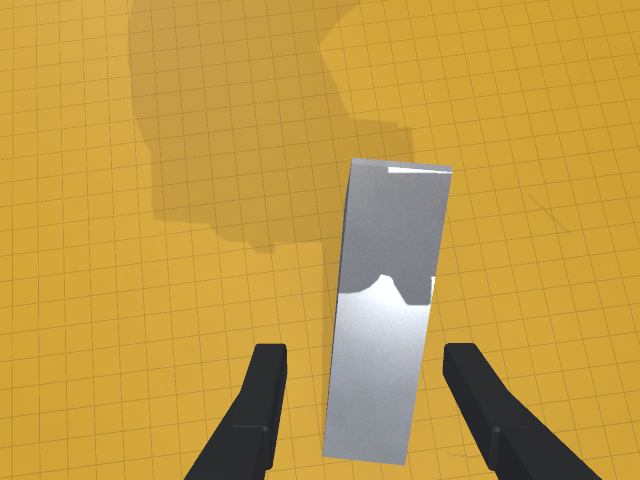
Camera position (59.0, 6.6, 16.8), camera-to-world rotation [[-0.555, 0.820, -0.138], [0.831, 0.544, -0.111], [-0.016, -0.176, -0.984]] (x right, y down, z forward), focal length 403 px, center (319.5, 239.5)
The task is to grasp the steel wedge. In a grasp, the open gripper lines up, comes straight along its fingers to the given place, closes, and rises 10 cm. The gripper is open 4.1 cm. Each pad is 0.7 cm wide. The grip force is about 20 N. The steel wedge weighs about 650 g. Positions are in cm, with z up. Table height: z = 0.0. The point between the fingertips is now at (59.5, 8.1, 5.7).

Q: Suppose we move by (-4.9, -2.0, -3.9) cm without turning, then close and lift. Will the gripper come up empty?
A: No

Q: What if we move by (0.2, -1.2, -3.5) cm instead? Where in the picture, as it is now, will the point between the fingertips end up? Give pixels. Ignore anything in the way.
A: (323, 333)

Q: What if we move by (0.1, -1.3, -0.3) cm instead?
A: (321, 334)

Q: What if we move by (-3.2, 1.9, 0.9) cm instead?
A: (502, 298)
